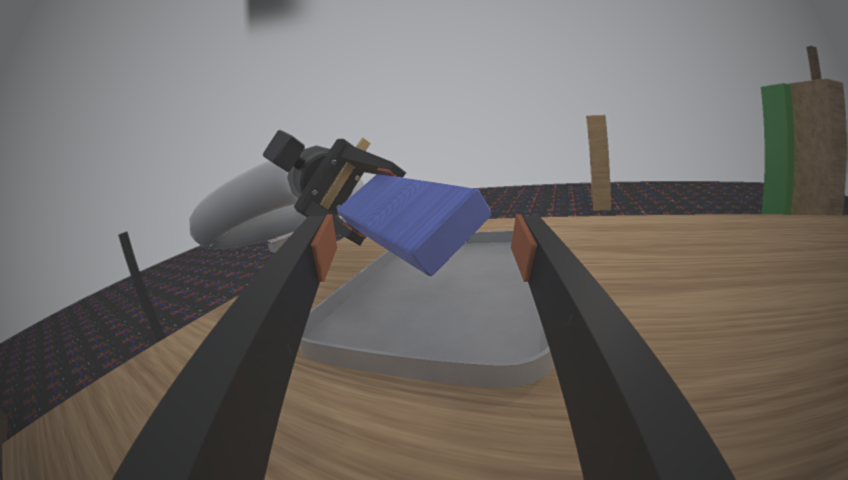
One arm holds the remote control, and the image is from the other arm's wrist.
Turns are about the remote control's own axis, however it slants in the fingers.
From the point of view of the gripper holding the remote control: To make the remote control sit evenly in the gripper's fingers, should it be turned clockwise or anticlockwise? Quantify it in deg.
Clockwise, 17°
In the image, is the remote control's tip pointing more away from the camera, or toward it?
Toward
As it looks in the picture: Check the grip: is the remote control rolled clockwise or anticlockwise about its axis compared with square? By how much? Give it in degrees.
Clockwise, 17°
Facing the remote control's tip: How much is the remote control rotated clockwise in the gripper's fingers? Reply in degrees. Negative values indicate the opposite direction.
17
